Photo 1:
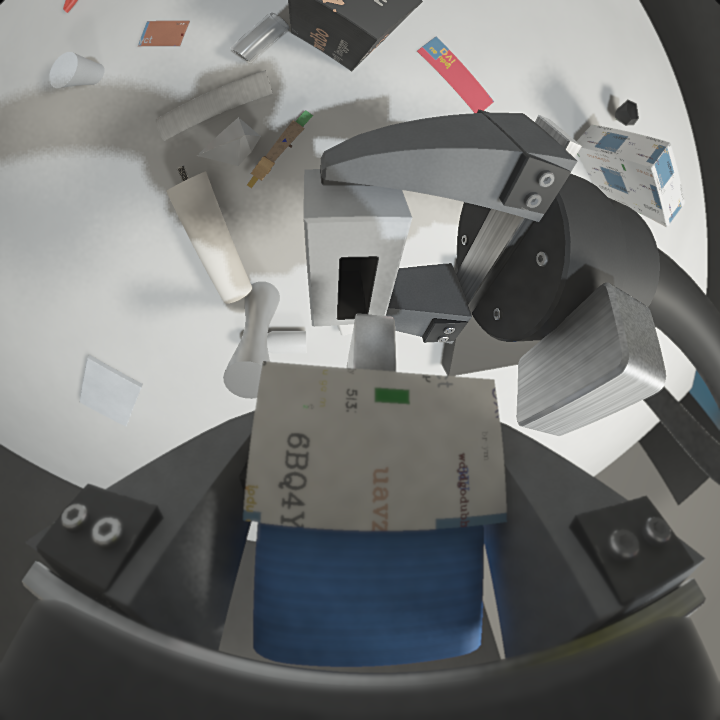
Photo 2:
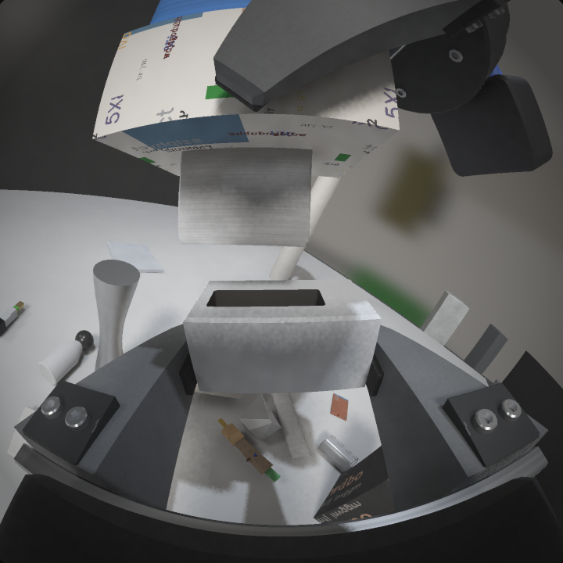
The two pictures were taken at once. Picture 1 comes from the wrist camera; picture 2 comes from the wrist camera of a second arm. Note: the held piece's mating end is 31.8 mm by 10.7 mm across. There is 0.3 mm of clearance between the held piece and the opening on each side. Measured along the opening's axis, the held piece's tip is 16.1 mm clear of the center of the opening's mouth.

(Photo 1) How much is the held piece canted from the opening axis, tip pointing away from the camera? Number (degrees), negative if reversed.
4
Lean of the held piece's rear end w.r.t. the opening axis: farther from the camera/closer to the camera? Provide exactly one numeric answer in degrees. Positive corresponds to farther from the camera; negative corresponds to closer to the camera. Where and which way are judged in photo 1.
-4
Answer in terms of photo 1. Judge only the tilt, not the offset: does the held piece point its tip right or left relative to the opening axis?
Right
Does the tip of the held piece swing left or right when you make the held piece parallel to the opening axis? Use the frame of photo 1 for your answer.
Left
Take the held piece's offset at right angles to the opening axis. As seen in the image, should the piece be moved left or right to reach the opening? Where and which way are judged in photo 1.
Left
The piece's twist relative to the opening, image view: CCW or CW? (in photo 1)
CW
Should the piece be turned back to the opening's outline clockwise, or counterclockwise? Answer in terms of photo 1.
counterclockwise
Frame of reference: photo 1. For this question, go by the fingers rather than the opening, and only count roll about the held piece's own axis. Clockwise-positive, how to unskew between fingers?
-8°
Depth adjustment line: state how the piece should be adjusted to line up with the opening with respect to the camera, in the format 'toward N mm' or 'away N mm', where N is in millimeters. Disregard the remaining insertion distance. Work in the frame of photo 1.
toward 5.6 mm
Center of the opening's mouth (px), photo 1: (355, 291)
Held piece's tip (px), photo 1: (367, 343)
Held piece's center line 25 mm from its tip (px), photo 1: (365, 422)
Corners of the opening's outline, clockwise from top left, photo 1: (339, 257), (379, 256), (367, 318), (336, 320)
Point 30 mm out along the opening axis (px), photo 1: (367, 379)
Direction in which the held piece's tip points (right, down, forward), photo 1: [0.03, -0.88, 0.47]
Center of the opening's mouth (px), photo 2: (265, 297)
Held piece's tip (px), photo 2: (243, 243)
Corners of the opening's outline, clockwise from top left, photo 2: (214, 290), (318, 289), (326, 305), (205, 306)
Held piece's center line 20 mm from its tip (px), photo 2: (246, 165)
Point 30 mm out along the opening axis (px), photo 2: (264, 188)
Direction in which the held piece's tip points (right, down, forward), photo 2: [-0.04, 0.98, 0.22]
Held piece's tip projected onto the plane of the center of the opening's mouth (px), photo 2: (246, 301)
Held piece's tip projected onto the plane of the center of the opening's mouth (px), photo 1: (361, 301)
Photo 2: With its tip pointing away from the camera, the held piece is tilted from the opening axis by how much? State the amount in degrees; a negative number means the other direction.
-8
